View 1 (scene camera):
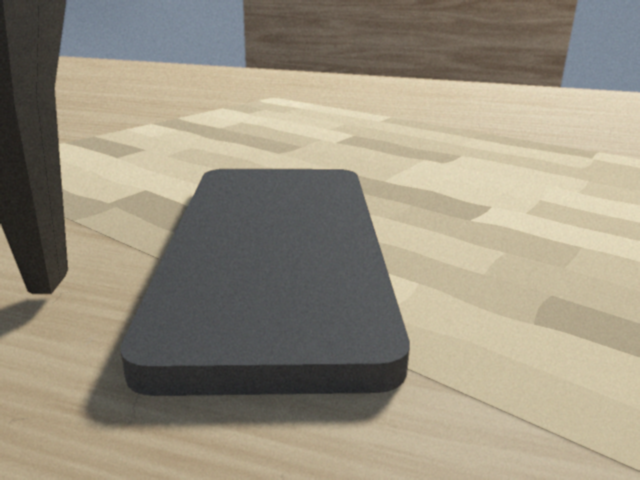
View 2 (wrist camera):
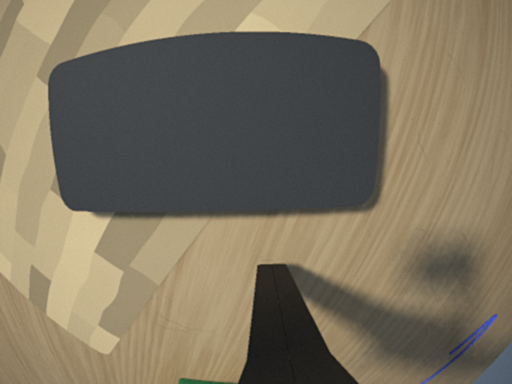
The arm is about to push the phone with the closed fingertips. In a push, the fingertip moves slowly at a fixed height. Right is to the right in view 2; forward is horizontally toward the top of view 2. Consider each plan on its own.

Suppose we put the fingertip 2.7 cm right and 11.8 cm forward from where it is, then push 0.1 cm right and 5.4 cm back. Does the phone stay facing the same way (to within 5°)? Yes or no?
No

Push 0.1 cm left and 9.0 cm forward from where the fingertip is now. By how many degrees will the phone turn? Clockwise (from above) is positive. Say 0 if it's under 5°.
-39

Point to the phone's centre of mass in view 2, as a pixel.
(199, 123)

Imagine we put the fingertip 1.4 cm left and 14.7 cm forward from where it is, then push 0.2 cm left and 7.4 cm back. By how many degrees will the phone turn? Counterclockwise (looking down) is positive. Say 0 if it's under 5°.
-8

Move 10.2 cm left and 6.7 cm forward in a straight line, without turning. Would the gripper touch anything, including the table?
Yes.

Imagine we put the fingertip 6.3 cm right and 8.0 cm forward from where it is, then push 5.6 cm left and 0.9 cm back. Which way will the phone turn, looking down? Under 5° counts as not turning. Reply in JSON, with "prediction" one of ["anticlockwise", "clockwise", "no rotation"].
{"prediction": "no rotation"}
